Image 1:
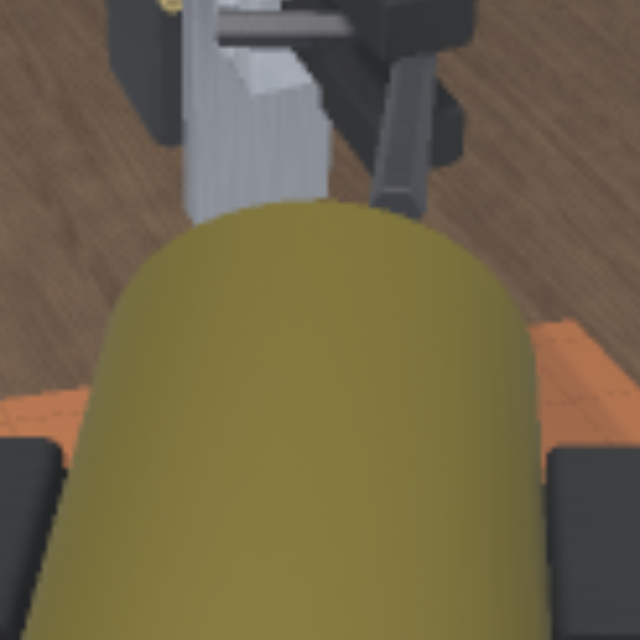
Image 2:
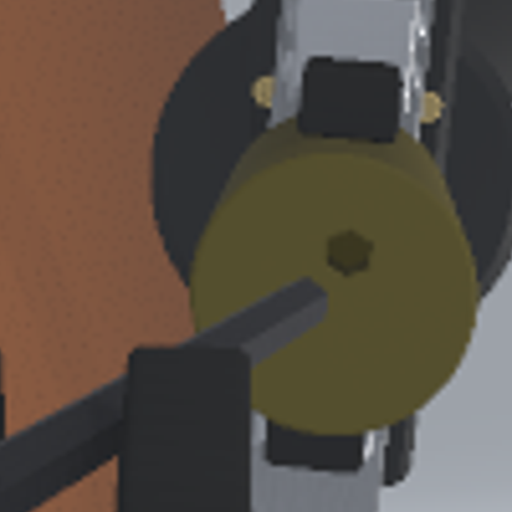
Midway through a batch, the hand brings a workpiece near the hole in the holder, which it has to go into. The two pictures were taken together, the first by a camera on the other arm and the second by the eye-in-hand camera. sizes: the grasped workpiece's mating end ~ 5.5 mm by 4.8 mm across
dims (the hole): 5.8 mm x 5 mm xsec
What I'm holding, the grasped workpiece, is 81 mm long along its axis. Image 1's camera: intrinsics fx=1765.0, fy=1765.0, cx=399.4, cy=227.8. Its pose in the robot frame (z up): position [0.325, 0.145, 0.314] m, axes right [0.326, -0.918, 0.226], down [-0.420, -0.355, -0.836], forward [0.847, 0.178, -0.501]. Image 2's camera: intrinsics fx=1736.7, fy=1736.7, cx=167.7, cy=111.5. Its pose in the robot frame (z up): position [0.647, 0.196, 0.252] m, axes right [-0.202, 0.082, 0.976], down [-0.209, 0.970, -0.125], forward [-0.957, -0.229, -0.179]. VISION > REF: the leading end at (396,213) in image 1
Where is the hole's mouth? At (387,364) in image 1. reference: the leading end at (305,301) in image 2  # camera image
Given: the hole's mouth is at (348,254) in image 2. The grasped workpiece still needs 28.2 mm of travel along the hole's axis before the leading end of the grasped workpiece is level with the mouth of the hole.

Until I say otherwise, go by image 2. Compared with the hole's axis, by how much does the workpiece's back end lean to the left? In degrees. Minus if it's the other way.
15
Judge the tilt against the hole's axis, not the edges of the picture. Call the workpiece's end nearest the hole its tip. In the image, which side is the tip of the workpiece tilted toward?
Right
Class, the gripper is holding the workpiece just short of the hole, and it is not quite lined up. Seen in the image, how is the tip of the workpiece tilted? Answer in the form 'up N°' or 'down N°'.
down 2°
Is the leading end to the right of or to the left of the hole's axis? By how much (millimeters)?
Left, 4.4 mm
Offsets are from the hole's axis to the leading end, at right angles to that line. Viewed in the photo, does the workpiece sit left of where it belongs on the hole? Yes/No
Yes
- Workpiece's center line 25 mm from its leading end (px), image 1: (405,139)
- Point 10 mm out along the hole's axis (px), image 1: (391,290)
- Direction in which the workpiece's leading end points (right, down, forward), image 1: [-0.04, 0.33, -0.94]
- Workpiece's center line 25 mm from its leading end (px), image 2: (227,348)
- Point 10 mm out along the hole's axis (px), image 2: (348,270)
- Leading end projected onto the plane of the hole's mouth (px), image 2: (311,252)
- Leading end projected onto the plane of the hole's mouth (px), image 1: (385,406)
